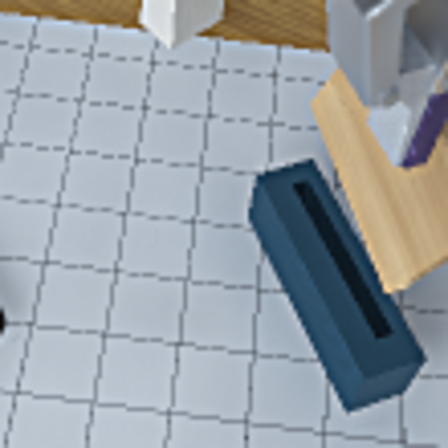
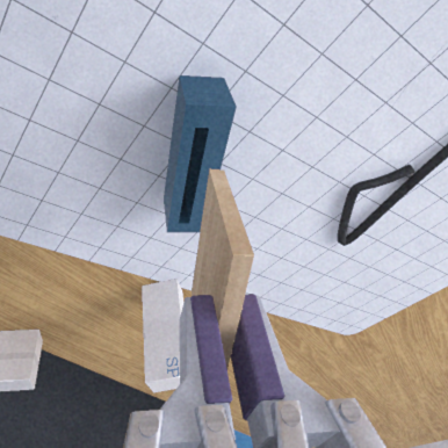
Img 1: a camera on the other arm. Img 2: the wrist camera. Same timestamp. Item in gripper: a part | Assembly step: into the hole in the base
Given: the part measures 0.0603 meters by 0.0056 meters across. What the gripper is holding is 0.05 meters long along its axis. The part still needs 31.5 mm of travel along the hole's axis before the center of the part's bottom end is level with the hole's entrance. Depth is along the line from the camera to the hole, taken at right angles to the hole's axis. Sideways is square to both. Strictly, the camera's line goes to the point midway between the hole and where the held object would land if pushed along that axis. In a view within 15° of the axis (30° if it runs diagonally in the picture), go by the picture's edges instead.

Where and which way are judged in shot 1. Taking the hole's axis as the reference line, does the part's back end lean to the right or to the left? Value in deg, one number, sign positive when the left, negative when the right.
-14
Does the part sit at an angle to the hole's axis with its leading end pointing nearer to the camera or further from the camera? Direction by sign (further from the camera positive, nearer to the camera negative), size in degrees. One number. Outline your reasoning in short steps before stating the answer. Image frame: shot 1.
Leading end at (355, 195)
20 mm back along its center line: (386, 166)
If it were straight, that would be at (371, 151)
The difference has a component of 7.5 px nearer to the camera
At about 2.9 px/mm, that's 7.5 / 2.9 = 2.6 mm
Its back end leans asin(2.6 / 20) = 7° that way, so its leading end points further from the camera
Answer: 7
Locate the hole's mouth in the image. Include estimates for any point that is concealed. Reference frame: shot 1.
(340, 255)
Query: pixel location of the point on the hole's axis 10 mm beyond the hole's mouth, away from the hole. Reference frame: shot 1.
(347, 238)
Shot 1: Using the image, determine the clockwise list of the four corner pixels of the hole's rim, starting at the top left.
(291, 184), (308, 179), (394, 333), (376, 339)
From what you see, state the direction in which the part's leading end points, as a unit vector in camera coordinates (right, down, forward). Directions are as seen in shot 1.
[-0.22, 0.30, 0.93]
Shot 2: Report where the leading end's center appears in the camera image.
(206, 235)
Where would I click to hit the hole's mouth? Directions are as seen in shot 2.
(192, 181)
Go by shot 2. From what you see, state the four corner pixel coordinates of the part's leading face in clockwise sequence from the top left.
(209, 168), (224, 169), (203, 291), (191, 290)
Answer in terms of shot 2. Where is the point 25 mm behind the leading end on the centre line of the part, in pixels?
(214, 277)
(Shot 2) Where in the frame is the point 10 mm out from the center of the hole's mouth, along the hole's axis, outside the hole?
(194, 195)
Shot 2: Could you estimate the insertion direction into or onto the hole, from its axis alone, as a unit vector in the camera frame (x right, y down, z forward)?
[-0.08, -0.66, 0.75]
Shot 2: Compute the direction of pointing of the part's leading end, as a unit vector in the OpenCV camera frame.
[-0.01, -0.43, 0.90]
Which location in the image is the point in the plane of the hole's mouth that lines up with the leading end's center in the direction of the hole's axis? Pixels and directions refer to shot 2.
(195, 183)
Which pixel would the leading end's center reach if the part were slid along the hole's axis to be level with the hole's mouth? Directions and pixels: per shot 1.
(333, 253)
